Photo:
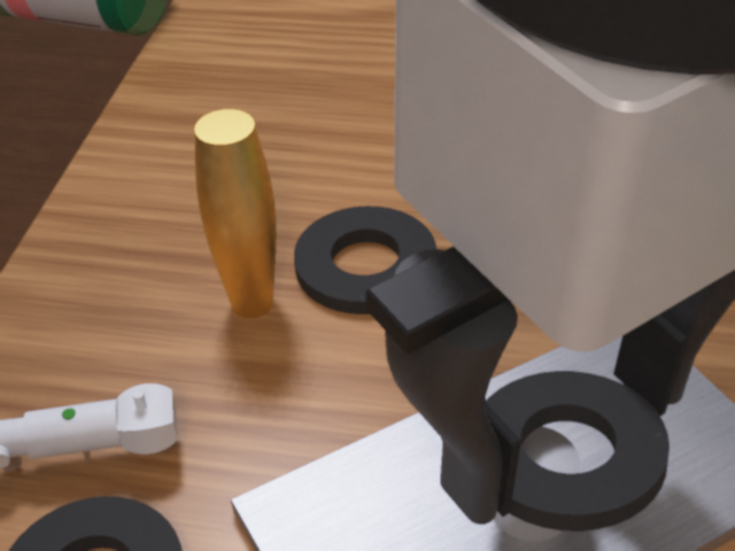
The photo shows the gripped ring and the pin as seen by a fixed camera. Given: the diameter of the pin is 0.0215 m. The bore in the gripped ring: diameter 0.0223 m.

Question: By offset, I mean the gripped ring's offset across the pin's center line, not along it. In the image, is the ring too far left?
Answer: No
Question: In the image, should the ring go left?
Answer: Yes
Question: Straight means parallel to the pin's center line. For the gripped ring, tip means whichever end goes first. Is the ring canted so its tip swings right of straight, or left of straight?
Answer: Right
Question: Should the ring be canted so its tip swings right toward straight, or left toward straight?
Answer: Left
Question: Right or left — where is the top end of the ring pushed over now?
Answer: It is pushed over to the left.
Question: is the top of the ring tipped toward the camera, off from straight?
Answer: no
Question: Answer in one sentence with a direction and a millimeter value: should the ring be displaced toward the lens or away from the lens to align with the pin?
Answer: It should be displaced 0.7 mm away from the lens.
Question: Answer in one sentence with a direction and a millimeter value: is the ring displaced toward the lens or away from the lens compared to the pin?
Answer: It is displaced 0.7 mm toward the lens.
